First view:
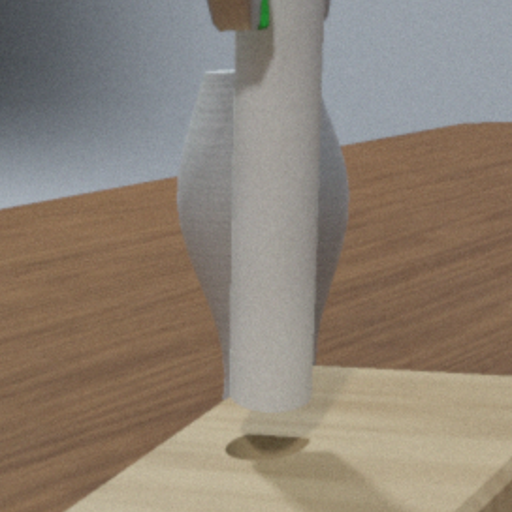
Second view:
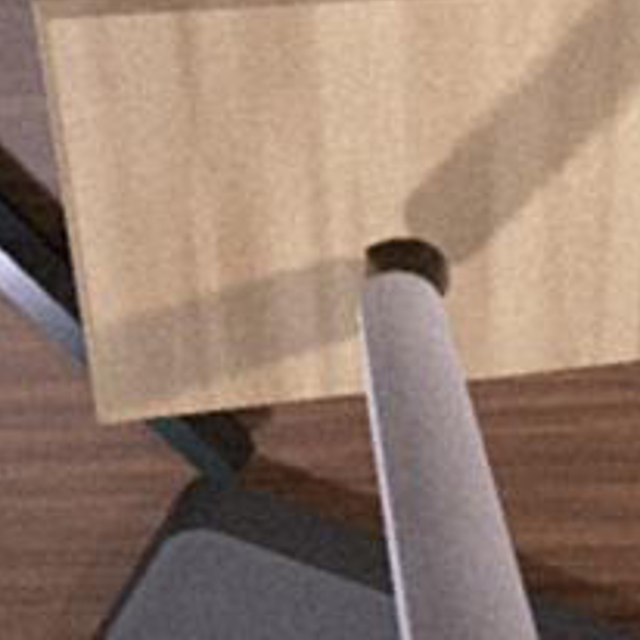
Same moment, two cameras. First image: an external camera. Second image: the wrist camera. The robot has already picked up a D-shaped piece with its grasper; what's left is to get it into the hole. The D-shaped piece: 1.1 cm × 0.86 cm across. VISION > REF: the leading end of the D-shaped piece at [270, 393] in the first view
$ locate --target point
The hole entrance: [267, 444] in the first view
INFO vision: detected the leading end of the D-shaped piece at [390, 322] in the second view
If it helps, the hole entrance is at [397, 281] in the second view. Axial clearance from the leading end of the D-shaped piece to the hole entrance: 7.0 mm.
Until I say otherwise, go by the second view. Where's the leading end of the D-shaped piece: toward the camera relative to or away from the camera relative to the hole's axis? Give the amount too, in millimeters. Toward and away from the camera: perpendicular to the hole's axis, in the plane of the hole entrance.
0.9 mm toward
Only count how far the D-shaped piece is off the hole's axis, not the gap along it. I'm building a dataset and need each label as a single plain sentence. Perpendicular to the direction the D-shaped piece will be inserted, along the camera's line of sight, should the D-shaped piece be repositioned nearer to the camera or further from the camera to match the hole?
It should be repositioned further from the camera.
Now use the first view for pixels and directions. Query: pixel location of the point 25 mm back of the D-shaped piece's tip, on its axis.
[274, 220]
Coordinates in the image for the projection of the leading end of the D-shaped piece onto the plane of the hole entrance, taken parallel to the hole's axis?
[276, 442]
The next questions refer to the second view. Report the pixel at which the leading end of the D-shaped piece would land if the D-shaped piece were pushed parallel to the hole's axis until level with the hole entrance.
[387, 275]
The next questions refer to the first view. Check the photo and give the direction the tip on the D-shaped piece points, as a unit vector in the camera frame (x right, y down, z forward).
[0.01, 0.91, 0.41]
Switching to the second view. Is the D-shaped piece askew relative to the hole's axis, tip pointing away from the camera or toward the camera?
away
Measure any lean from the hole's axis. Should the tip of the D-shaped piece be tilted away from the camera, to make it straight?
No
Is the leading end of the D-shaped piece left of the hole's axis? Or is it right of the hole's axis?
left
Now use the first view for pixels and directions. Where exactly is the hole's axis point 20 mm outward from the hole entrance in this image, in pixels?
[249, 303]
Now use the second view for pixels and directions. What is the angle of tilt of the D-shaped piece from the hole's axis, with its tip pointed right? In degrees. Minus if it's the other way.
-4
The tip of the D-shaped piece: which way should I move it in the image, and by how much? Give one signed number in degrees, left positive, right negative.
-4°
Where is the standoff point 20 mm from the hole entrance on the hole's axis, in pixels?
[411, 429]
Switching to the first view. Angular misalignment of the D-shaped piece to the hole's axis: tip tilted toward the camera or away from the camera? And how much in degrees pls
8° away
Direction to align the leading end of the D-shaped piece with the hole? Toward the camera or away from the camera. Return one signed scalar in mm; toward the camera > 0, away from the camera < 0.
0.5
